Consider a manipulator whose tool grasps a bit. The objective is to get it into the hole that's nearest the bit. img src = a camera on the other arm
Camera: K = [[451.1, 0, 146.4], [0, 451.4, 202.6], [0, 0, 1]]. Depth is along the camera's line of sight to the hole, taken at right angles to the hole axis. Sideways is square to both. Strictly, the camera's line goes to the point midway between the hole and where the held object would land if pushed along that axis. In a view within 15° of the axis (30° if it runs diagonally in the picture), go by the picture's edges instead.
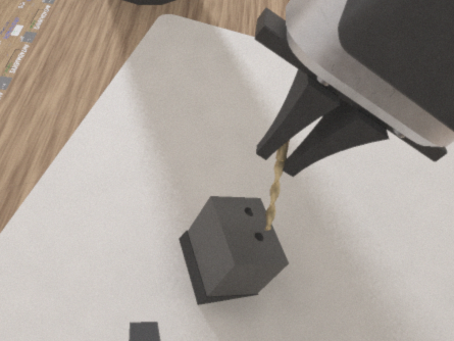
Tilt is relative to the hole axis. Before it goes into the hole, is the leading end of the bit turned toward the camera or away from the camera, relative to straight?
toward

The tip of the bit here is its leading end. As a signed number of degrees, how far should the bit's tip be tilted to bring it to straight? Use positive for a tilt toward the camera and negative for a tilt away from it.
-16°

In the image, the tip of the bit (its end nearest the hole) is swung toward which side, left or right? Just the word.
right

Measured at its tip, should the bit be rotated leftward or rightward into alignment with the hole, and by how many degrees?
Leftward, 27°

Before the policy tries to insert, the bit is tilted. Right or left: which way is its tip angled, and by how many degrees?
Right, 27 degrees

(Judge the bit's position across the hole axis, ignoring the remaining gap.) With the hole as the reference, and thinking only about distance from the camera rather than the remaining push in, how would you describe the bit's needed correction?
Closer to the camera

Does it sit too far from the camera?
Yes.

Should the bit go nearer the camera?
Yes
